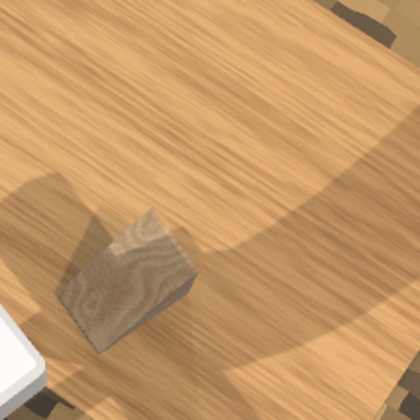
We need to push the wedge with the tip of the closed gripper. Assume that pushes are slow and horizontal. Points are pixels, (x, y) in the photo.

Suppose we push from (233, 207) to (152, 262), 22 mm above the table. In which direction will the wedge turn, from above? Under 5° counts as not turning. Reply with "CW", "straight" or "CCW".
straight
